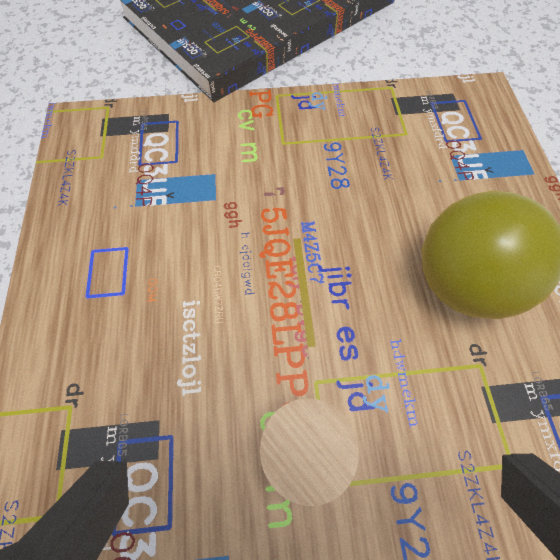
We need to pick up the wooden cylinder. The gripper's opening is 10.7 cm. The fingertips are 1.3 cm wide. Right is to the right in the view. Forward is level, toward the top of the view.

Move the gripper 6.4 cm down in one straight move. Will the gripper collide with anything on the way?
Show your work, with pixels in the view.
Path of the gripper's tip: (315, 478) to (303, 473)
Height above the table: 8.4 cm to 2.0 cm
Nothing is in the way.
Answer: No
